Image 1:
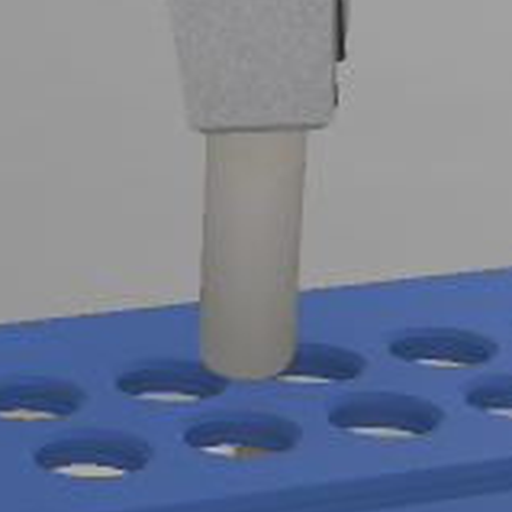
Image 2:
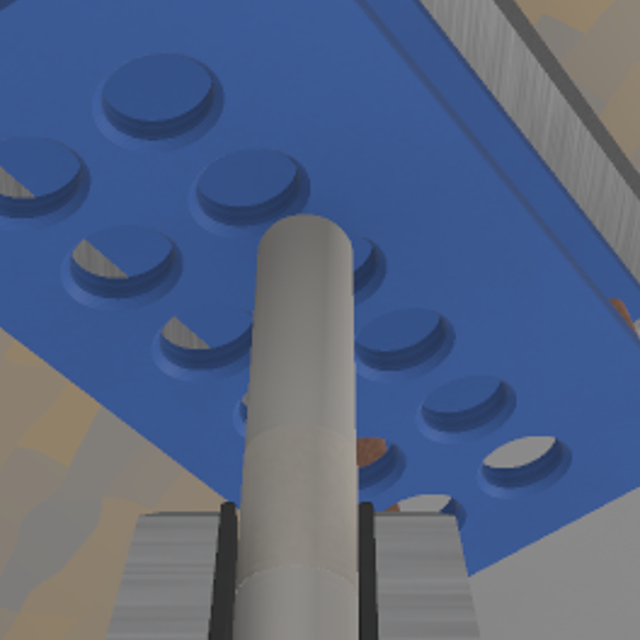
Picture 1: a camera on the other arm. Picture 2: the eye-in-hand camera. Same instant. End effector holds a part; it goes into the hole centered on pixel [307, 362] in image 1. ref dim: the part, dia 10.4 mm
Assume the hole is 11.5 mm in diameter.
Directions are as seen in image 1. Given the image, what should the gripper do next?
Tilt the part's tail end 9° farther from the camera, pivoting on its tip. Move the part 6.7 mm right and 2.6 mm farther from the camera. Then guide it straight in.
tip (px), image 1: (245, 358)
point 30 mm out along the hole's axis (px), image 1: (323, 94)
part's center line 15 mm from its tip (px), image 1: (251, 234)
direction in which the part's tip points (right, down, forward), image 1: [-0.01, 0.87, 0.49]
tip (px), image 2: (305, 244)
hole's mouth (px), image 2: (330, 274)
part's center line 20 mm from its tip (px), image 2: (301, 415)
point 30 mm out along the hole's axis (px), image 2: (383, 543)
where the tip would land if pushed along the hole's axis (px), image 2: (304, 237)
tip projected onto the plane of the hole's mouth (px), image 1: (244, 366)
